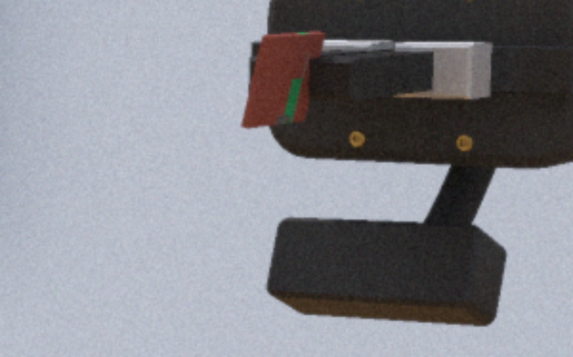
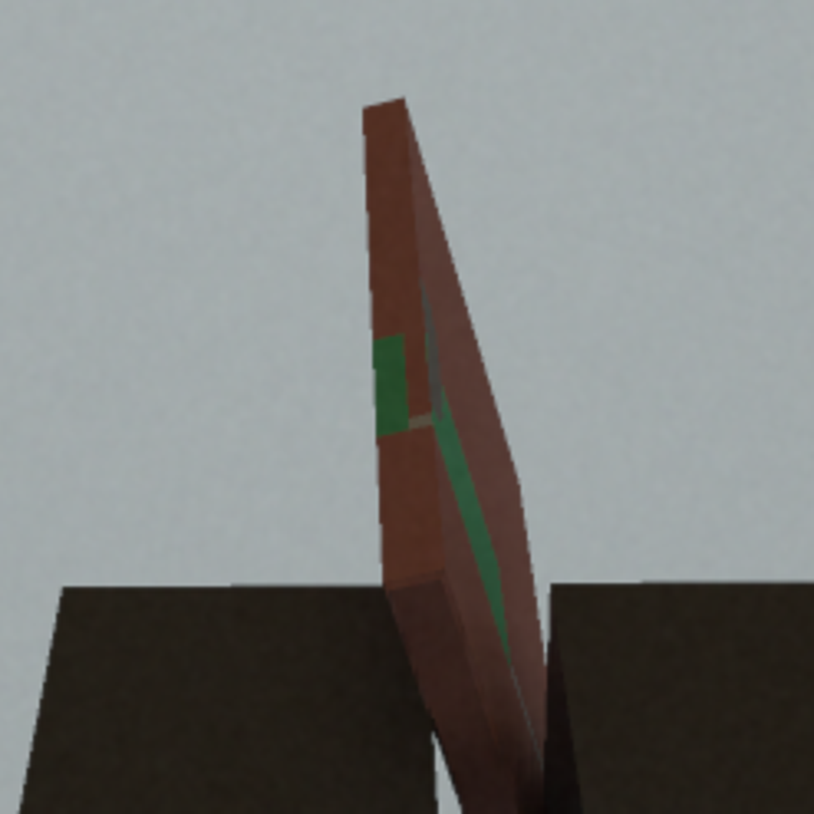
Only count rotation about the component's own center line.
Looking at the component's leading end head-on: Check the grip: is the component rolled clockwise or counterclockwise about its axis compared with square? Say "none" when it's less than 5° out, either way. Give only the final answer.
Clockwise

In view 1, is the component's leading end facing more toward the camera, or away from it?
Toward

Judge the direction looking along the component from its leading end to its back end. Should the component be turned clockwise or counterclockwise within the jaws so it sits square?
Counterclockwise

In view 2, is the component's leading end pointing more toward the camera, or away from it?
Away
